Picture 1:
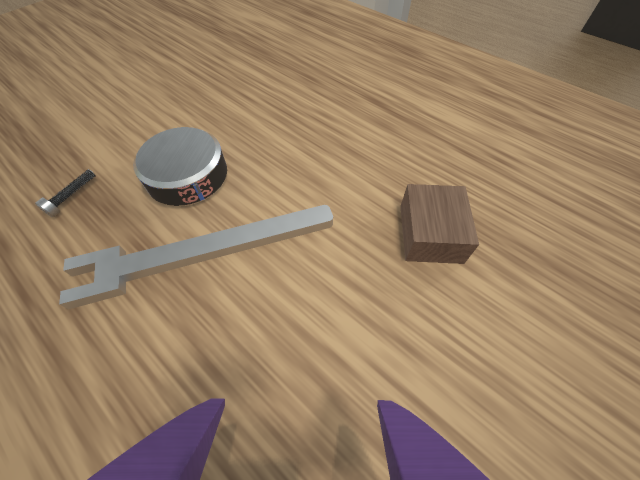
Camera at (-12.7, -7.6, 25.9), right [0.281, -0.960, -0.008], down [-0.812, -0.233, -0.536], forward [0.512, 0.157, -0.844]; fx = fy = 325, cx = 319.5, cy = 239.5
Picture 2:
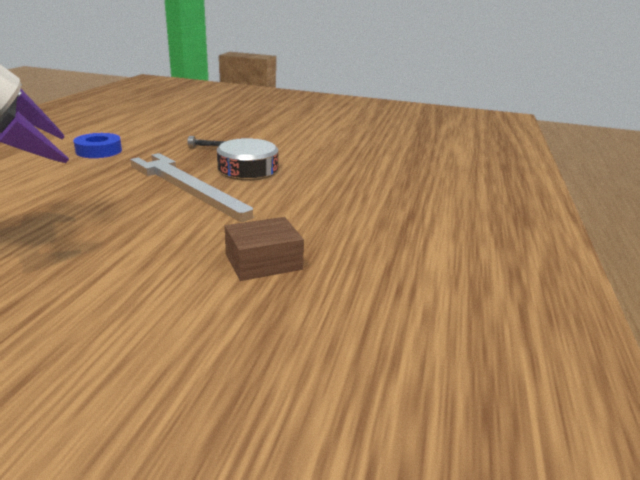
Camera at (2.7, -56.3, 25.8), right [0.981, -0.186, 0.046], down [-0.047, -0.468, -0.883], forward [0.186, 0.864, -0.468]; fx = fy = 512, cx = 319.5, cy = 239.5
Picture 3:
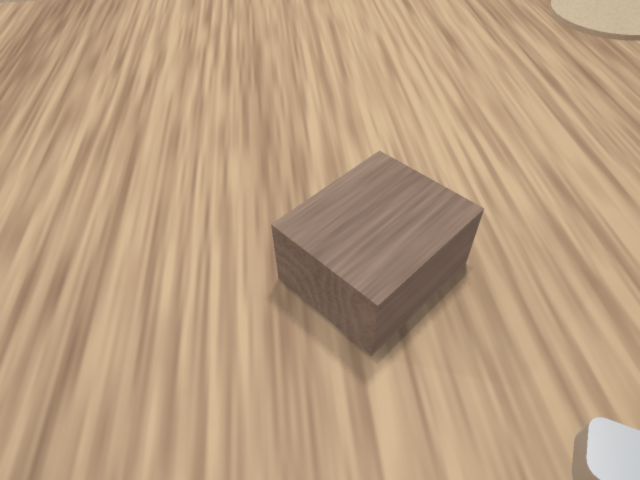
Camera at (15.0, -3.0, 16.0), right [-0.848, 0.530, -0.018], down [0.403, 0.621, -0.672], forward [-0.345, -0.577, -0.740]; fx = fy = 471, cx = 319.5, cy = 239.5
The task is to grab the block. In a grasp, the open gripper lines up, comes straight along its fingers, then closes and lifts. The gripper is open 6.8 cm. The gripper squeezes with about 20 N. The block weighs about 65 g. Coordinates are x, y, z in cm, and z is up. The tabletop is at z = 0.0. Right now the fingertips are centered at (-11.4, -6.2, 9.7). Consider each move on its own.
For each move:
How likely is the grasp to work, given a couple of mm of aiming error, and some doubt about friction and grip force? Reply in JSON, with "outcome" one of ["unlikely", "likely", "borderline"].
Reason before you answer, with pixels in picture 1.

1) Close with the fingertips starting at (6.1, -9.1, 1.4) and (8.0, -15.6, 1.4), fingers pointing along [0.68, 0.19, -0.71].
Open fingertips: (394, 220) and (468, 220)
Their height above the table: 1.4 cm
Way in: clear.
The fingers overlap it by 2.9 cm from their tips.
Width at the pads: 5.3 cm
Once gripped, the pads press on it head-on.
Weight: about 65 g
Center of mass: (435, 223)
The pads can hold that.
Answer: {"outcome": "likely"}

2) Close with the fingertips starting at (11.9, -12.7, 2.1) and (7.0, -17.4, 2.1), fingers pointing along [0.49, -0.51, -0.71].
Open fingertips: (441, 177) and (491, 228)
Their height above the table: 2.1 cm
Way in: clear.
The fingers overlap it by 1.9 cm from their tips.
They meet a corner or a slope.
That's too steep for friction to hold.
Answer: {"outcome": "unlikely"}

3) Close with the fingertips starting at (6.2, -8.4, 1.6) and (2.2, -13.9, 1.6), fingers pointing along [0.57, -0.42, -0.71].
Open fingertips: (387, 216) and (443, 268)
Their height above the table: 1.6 cm
Way in: clear.
The fingers overlap it by 1.8 cm from their tips.
They meet a corner or a slope.
That's too steep for friction to hold.
Answer: {"outcome": "unlikely"}

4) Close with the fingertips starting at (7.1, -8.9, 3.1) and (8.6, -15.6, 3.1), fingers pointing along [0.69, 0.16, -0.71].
Open fingertips: (398, 199) and (475, 203)
Their height above the table: 3.1 cm
Way in: clear.
The fingers overlap it by 0.5 cm from their tips.
Width at the pads: 5.1 cm
Once gripped, the pads press on it head-on.
Weight: about 65 g
Center of mass: (435, 223)
The pads can hold that.
Answer: {"outcome": "likely"}

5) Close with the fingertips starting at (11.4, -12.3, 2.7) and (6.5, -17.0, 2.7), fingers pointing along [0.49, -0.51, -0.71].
Open fingertips: (439, 176) and (489, 228)
Their height above the table: 2.7 cm
Way in: clear.
The fingers overlap it by 1.1 cm from their tips.
They meet a corner or a slope.
That's too steep for friction to hold.
Answer: {"outcome": "unlikely"}

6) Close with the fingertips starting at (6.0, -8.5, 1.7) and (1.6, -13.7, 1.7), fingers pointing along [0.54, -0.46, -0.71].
Open fingertips: (388, 217) and (441, 273)
Their height above the table: 1.7 cm
Way in: clear.
The fingers overlap it by 1.3 cm from their tips.
They meet a corner or a slope.
That's too steep for friction to hold.
Answer: {"outcome": "unlikely"}
